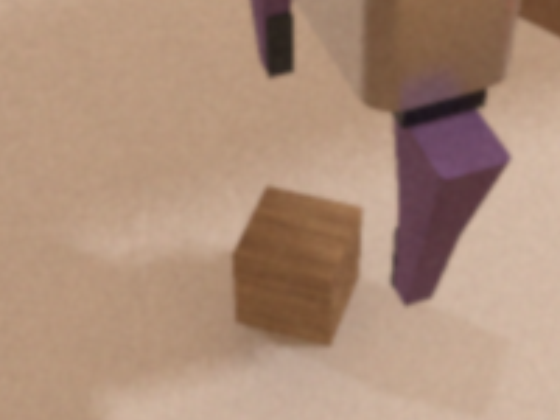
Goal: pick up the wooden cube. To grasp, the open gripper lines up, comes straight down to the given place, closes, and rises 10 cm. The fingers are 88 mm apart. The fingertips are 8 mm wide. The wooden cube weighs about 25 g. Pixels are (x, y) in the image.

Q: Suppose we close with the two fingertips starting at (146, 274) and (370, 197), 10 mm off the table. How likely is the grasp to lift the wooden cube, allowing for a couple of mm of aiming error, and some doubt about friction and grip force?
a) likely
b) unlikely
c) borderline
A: b
